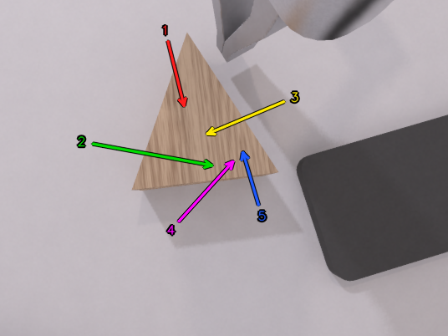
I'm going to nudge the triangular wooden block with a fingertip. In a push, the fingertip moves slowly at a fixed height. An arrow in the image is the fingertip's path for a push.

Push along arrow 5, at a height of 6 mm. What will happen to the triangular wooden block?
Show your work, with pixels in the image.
The push goes from (258, 204) to (242, 152).
In the image, it goes mostly up.
The center of mass is at (198, 135).
The push's line passes right of the center of mass.
Pushing up, right of the center of mass, turns it counterclockwise.
Answer: It slides, and turns counterclockwise by about 30° (seen from above).
